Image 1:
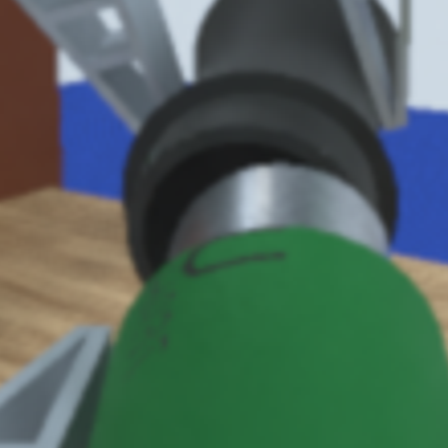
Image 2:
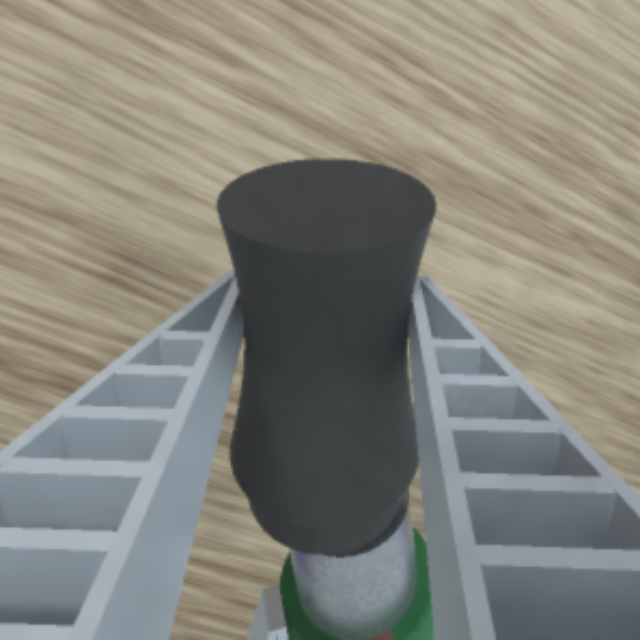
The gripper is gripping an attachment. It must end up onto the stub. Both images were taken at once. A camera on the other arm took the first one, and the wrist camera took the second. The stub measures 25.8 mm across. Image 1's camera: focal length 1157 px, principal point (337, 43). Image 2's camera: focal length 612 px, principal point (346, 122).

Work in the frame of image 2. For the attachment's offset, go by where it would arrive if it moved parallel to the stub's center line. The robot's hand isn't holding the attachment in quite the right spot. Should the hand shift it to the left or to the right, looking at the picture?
It should shift it to the right.
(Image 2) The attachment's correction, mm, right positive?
3.7 mm
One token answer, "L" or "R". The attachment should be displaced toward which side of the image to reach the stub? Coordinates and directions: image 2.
R
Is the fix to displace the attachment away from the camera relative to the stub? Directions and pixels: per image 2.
Yes
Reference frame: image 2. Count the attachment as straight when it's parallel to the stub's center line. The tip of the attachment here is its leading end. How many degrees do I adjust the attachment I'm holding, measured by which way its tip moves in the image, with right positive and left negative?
7°
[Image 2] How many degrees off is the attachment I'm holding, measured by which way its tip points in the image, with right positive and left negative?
-7°
